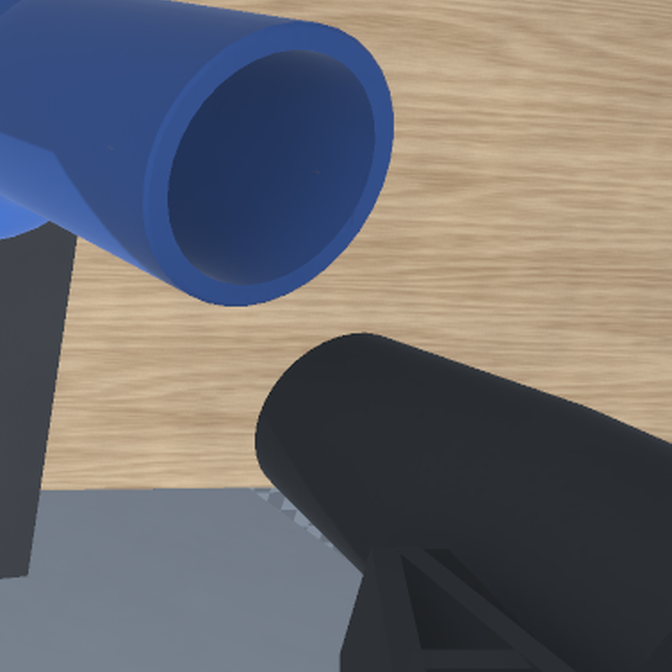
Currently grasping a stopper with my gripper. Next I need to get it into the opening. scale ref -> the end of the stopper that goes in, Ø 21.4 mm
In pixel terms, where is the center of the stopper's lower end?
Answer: [335, 416]

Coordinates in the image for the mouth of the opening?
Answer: [272, 172]

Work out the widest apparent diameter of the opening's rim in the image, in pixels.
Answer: 252

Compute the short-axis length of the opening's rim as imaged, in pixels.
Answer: 185

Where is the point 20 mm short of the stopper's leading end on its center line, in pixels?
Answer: [482, 509]

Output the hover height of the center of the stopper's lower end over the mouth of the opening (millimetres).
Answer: 10.0

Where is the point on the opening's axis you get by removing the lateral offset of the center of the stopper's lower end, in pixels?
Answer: [339, 195]

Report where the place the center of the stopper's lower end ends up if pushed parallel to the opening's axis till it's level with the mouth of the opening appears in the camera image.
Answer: [274, 381]

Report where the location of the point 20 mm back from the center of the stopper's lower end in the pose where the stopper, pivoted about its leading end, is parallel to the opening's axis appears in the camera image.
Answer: [488, 505]

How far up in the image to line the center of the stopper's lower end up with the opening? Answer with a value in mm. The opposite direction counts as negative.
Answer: 17.5

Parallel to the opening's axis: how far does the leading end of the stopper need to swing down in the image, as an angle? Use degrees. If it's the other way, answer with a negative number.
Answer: 1.2

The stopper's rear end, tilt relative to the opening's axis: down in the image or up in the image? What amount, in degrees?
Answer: 1.2° down

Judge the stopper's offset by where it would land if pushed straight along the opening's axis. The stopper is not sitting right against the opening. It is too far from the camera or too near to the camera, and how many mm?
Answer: Too far from the camera, by 13.5 mm.

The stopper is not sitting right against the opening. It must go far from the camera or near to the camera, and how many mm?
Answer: Near to the camera, by 13.5 mm.

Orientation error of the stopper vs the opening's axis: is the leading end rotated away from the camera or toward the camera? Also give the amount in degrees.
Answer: 0.9° away

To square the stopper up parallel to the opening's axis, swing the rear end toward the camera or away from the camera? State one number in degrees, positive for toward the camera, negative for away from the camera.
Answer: -0.9
